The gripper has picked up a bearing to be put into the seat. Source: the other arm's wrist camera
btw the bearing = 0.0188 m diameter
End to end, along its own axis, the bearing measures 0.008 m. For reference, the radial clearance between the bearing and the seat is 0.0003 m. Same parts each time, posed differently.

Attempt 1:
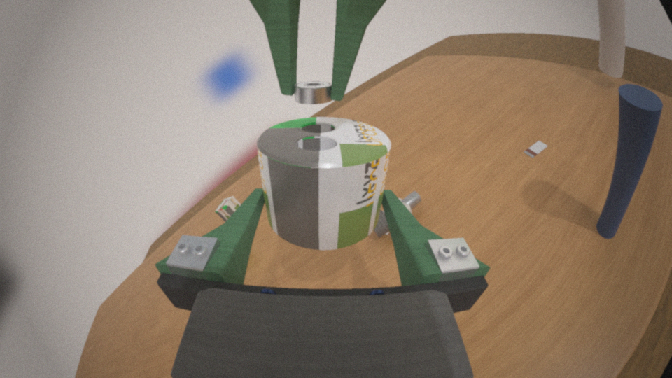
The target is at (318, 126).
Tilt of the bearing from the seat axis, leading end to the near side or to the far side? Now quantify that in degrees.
far side, 3°
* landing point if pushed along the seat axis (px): (313, 134)
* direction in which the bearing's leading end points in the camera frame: [0.00, 0.81, 0.59]

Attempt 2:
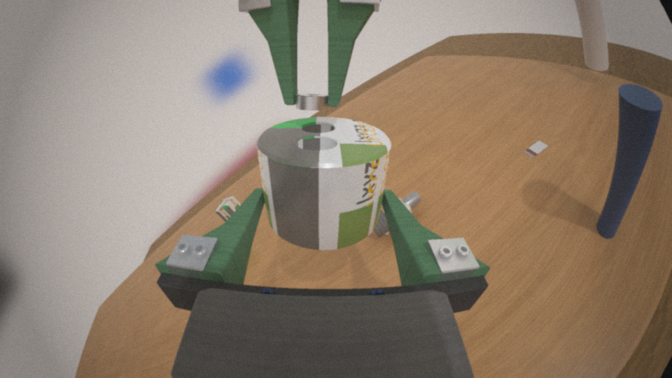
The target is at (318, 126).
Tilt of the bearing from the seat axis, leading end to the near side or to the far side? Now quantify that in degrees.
near side, 6°
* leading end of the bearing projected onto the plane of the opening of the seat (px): (312, 126)
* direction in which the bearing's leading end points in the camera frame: [-0.05, 0.89, 0.46]

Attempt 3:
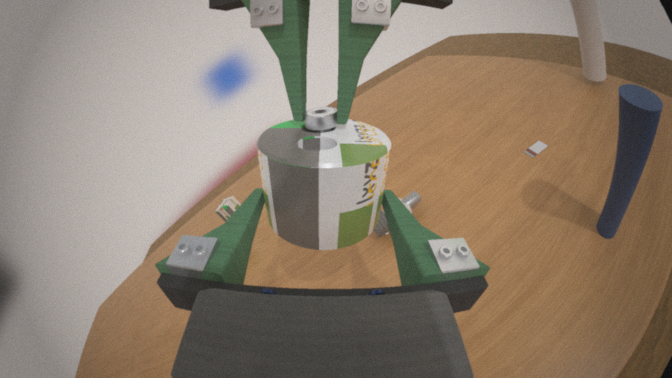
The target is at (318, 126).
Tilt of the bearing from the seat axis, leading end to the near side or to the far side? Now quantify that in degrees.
far side, 3°
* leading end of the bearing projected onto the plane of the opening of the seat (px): (321, 126)
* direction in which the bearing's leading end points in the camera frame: [0.09, 0.81, 0.58]

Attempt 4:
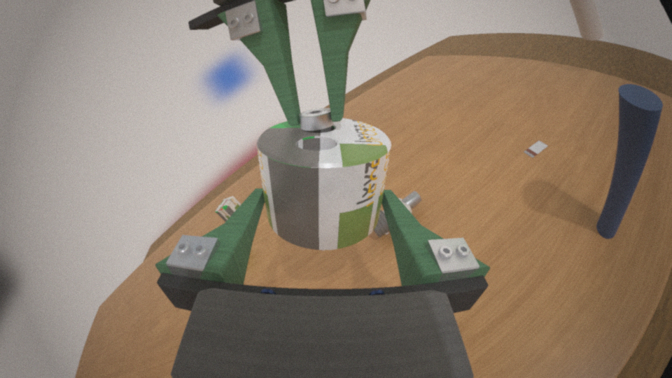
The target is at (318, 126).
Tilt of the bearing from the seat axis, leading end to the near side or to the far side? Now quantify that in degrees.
near side, 2°
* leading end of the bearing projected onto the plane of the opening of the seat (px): (317, 127)
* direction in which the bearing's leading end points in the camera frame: [0.14, 0.84, 0.52]

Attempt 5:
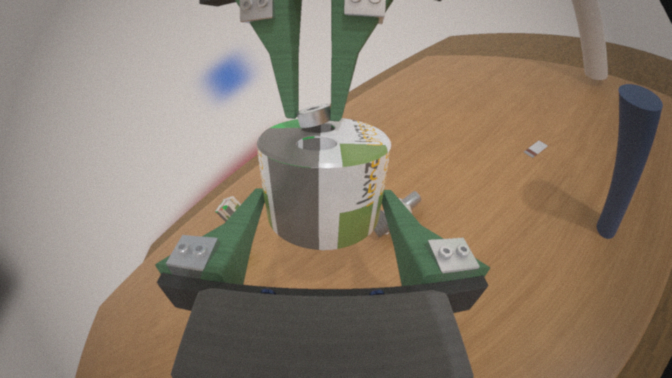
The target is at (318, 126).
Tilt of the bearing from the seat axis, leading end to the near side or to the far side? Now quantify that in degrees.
near side, 4°
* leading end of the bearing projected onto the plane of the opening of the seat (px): (316, 128)
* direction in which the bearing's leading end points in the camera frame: [0.24, 0.84, 0.48]

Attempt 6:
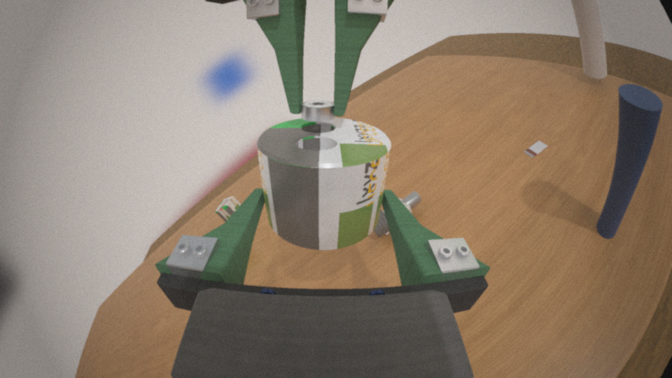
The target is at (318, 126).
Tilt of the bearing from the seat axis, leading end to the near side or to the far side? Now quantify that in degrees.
0°
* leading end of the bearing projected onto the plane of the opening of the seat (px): (318, 126)
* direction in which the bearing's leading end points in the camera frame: [-0.02, 0.84, 0.55]
